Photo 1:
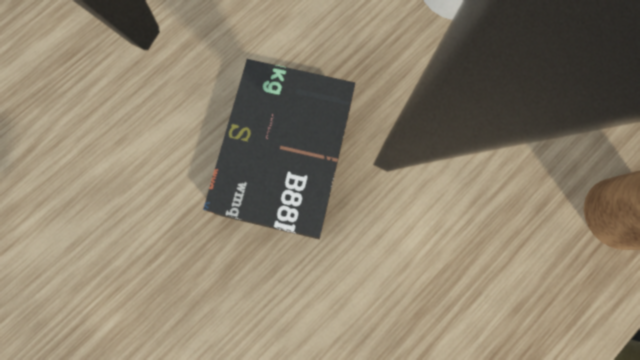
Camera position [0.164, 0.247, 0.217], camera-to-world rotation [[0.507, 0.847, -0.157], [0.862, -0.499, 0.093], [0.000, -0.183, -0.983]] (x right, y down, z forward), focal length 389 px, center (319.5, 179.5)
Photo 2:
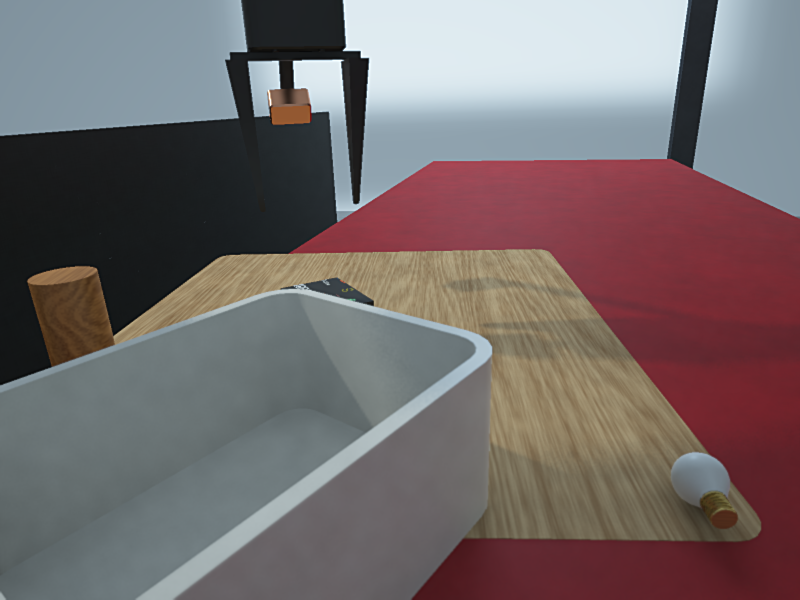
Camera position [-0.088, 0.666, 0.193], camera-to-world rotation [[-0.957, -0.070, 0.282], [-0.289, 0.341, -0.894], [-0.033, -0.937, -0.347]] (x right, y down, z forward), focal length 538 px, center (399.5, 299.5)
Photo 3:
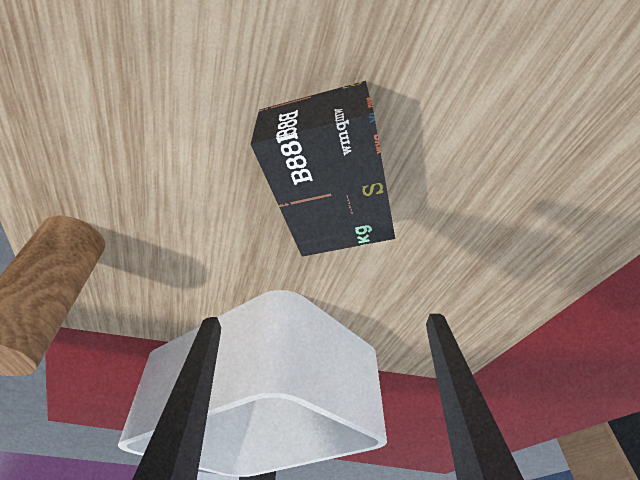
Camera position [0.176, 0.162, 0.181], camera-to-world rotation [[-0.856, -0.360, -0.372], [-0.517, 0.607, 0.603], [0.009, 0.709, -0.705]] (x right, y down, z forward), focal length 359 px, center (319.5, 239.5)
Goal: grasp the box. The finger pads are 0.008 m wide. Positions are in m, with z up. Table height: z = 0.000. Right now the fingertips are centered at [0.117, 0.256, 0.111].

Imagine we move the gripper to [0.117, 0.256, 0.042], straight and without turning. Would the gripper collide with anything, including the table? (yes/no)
no

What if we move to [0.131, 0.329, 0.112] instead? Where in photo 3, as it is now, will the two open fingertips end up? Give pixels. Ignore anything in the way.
[135, 389] and [295, 387]

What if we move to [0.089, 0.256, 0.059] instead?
[296, 245] and [448, 242]
